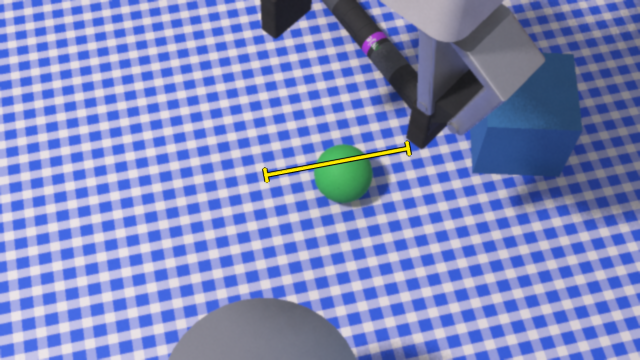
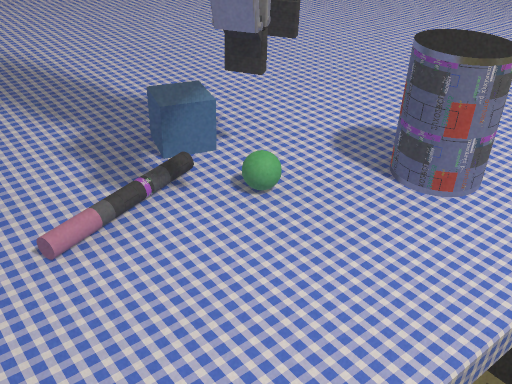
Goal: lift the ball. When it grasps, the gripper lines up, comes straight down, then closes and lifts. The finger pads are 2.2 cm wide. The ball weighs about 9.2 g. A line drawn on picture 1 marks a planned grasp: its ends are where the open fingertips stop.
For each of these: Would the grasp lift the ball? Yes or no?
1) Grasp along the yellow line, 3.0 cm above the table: No
